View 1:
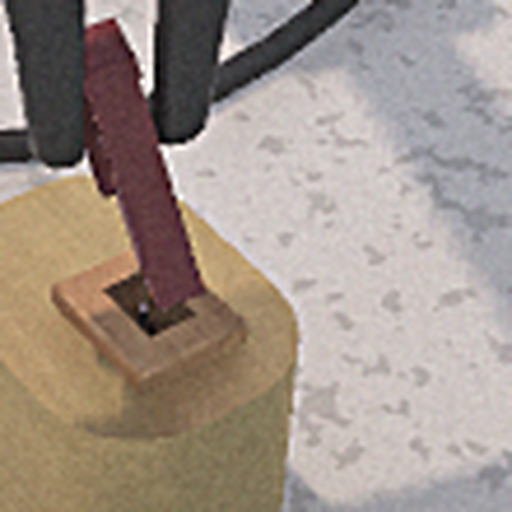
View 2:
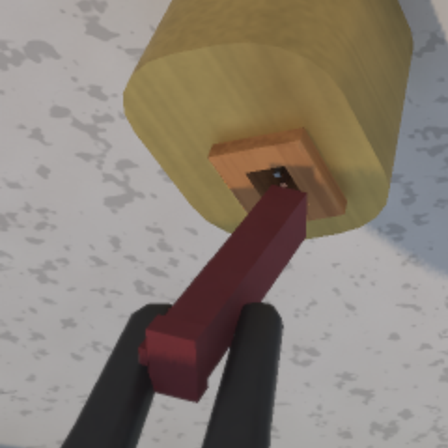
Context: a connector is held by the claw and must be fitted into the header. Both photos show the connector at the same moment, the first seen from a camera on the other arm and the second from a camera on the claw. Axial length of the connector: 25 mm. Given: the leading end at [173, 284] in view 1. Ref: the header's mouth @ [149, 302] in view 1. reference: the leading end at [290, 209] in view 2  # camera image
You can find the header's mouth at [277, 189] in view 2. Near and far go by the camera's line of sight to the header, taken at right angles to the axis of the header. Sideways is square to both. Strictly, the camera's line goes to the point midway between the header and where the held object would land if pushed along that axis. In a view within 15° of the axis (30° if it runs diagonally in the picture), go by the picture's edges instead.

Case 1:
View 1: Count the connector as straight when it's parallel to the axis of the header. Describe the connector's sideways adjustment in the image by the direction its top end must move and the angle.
Right, 16°
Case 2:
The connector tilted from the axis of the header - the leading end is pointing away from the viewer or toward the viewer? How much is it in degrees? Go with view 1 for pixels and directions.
8° toward
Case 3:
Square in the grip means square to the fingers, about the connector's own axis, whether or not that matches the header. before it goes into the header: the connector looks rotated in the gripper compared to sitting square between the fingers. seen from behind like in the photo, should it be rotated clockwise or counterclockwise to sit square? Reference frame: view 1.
counterclockwise
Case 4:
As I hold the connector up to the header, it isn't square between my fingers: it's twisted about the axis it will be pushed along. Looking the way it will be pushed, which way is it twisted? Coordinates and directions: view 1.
Clockwise
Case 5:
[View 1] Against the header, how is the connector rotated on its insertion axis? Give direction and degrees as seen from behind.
Clockwise 21°
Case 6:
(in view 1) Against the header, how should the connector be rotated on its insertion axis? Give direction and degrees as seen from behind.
Anticlockwise 21°
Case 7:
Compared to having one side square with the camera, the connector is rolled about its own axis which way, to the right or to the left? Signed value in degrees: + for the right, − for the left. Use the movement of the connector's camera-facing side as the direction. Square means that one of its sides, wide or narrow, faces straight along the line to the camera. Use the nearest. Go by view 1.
4
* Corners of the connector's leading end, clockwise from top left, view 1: [141, 273], [187, 256], [206, 295], [159, 313]
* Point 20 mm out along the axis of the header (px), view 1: [153, 131]
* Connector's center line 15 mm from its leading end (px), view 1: [129, 147]
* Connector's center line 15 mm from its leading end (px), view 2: [226, 294]
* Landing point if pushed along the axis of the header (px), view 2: [294, 194]
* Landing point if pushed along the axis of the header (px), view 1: [172, 303]
